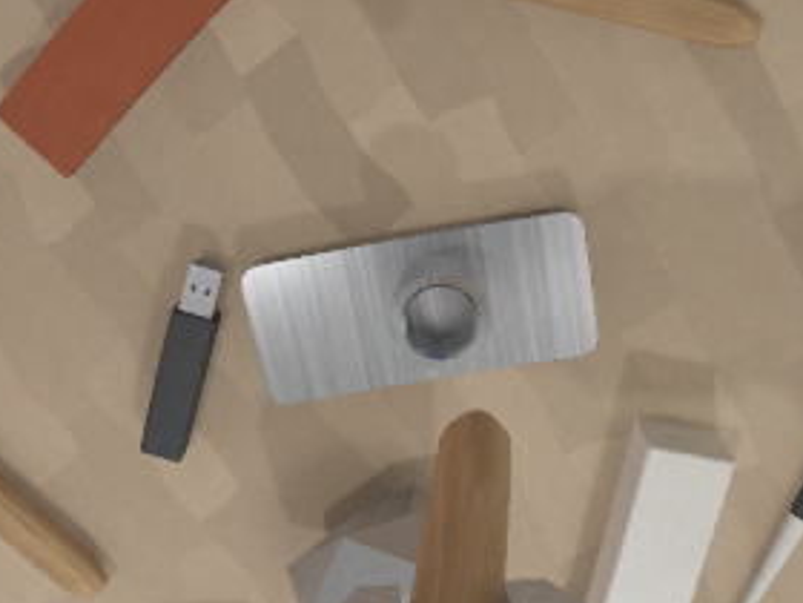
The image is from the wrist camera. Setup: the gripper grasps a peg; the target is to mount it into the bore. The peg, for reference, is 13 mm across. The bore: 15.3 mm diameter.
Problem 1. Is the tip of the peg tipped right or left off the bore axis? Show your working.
Tip at (477, 428)
50 mm back along its center line: (459, 587)
If it were straight, that would be at (489, 562)
The difference has a component of 31.2 px left
At about 7.14 px/mm, that's 31.2 / 7.14 = 4.4 mm
Its back end leans asin(4.4 / 50) = 5° that way, so its tip points right
=> right

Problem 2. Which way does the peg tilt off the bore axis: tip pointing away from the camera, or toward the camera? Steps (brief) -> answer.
If it were straight, the peg would be seen about 22° from end-on
It's seen about 27° from end-on
Its back end leans 27 - 22 = 5° away from the camera, so its tip points toward the camera
=> toward

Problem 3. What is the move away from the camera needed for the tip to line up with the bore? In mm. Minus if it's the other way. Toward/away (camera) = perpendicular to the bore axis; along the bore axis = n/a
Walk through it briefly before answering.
Tip at (477, 428), bore at (440, 322)
Gap along the axis ≈ 40.0 mm
Pushed straight in, it lands at (471, 360)
Its miss has a component of 39.1 px away from the camera
Scale that way ≈ 4.42 px/mm
Offset = 39.1 / 4.42 = 8.8 mm
=> -8.8
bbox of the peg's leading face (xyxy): [456, 409, 498, 446]
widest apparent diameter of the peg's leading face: 42 px
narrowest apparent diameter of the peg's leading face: 37 px
